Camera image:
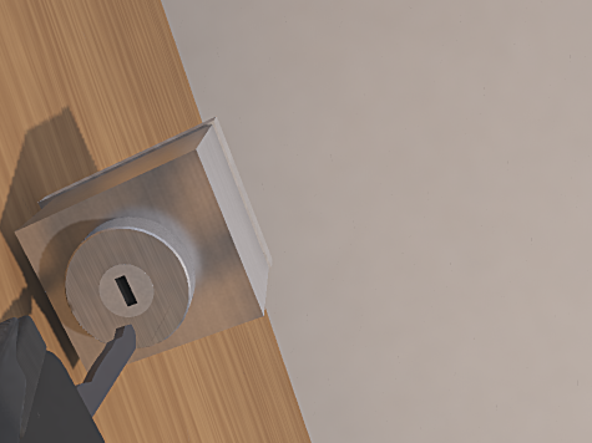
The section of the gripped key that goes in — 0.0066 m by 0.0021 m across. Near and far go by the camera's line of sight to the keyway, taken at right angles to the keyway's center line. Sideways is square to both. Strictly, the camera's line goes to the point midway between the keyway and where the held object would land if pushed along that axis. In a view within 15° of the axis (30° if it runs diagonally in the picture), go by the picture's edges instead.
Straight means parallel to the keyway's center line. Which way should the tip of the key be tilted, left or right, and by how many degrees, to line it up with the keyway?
Left, 3.7 degrees
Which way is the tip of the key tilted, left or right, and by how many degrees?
Right, 3.7 degrees
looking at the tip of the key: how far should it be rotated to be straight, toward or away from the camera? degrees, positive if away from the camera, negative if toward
+5.6°
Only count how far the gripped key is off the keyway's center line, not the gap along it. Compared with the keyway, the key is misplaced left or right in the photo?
Right
